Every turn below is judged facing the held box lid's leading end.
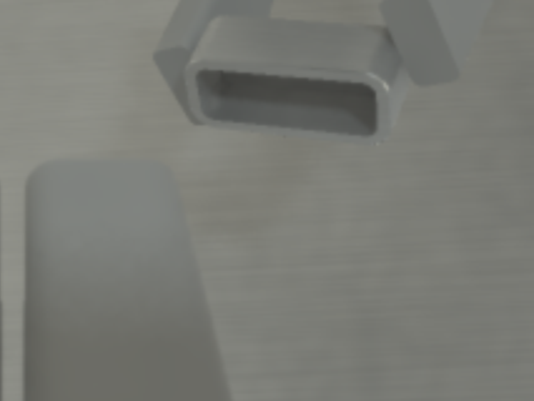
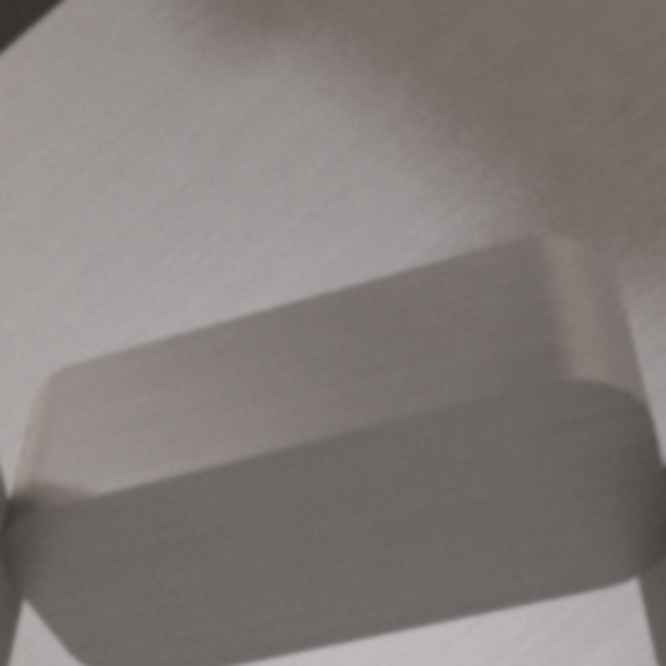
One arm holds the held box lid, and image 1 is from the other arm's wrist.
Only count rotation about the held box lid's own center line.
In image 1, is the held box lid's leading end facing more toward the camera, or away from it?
toward
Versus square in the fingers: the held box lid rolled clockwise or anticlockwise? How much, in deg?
clockwise, 19°
